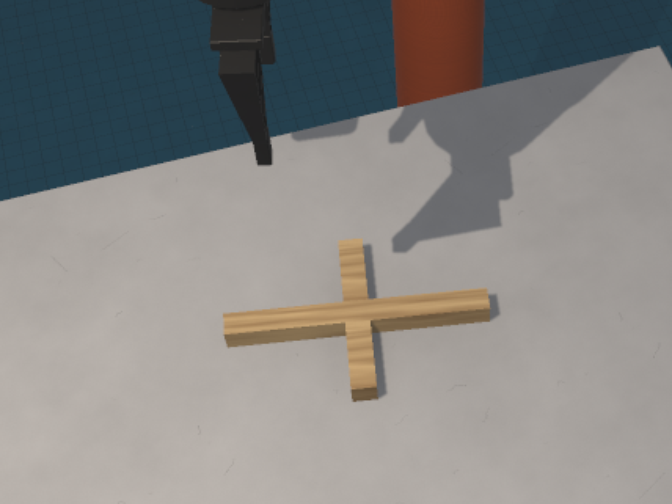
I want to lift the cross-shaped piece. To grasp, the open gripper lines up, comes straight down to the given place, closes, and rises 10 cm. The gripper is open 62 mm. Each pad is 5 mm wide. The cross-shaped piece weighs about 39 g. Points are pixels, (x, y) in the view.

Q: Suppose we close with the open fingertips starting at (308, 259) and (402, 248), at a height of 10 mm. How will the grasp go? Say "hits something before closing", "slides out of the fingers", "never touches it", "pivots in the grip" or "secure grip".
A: secure grip
